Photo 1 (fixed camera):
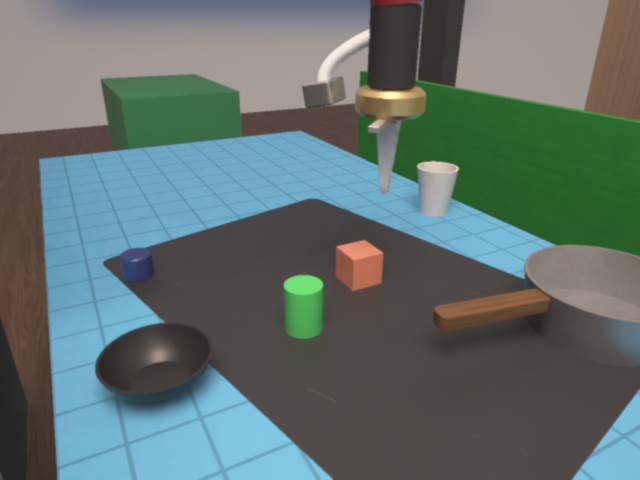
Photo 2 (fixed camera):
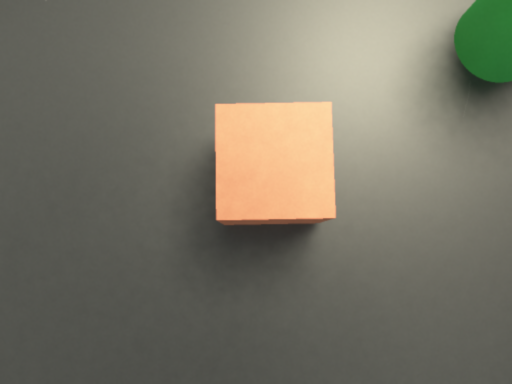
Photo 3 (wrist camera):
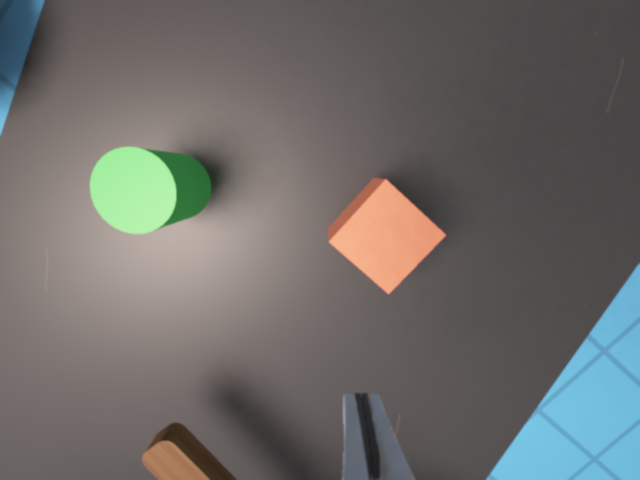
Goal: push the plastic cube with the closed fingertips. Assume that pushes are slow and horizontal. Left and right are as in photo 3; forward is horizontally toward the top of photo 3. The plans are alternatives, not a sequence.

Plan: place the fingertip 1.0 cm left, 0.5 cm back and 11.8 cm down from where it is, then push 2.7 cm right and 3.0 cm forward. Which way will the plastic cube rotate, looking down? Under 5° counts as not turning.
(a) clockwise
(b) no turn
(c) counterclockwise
b

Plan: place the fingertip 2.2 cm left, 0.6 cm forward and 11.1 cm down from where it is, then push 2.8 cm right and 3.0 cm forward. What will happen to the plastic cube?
It slides, and turns clockwise by about 30° (seen from above).

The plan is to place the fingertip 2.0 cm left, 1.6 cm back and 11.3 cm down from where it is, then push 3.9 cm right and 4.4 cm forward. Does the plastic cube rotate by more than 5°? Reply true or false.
false
